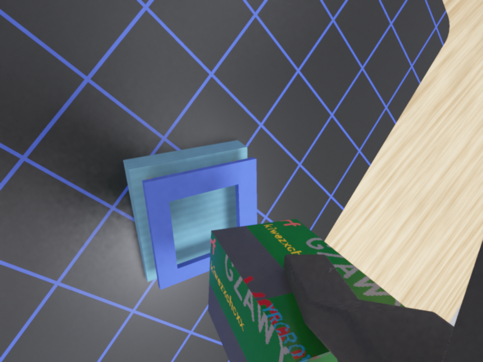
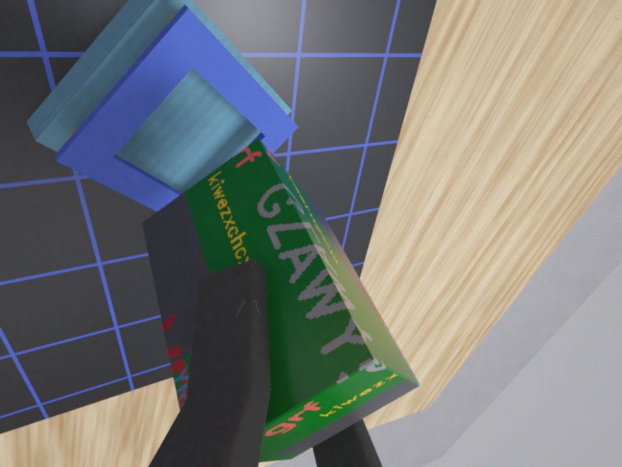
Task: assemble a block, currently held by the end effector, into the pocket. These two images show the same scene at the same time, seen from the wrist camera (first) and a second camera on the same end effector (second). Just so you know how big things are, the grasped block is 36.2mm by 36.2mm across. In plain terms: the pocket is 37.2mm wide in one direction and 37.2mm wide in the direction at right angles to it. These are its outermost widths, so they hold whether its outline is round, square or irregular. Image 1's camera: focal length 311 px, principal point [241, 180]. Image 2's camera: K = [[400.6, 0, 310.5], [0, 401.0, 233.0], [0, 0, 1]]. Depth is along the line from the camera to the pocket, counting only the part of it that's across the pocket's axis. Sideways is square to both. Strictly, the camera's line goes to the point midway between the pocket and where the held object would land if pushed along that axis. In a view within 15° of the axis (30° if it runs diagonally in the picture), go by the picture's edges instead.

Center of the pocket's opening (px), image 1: [208, 225]
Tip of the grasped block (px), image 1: [252, 263]
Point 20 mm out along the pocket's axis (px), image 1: [227, 243]
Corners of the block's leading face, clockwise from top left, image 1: [210, 229], [295, 218], [285, 291], [207, 310]
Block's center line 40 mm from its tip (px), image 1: [308, 339]
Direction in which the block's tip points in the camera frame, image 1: [-0.39, -0.33, 0.86]
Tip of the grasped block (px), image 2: [240, 214]
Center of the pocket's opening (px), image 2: [195, 145]
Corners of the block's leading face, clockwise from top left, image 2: [141, 221], [258, 137], [319, 208], [226, 270]
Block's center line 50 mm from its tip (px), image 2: [307, 381]
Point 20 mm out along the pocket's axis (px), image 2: [216, 177]
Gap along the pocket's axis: 40.1 mm
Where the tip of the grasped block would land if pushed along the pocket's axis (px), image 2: [193, 143]
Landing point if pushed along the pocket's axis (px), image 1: [208, 223]
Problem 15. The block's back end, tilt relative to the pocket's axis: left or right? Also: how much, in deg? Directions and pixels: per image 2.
Left, 8.4°
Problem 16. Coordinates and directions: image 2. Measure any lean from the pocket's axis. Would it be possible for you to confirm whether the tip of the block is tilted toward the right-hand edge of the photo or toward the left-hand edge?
It is tilted toward the right-hand edge.
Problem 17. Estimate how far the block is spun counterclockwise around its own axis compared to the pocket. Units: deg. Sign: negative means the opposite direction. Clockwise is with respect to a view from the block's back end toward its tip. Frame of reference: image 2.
-5.8
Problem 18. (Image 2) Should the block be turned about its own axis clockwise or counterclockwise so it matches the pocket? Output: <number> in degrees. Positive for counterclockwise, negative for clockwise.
5.8
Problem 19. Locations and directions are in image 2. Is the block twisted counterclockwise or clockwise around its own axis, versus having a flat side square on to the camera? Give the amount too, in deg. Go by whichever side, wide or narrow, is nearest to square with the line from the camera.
Counterclockwise, 20.4°
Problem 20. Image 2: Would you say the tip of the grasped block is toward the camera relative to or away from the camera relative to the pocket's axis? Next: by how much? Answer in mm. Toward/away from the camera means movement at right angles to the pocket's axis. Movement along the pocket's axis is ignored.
Toward, 1.1 mm
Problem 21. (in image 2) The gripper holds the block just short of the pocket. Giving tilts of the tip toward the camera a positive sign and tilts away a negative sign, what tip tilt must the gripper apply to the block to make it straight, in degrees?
-3.1°
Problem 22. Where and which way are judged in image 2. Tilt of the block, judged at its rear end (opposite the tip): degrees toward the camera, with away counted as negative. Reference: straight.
-3.1°
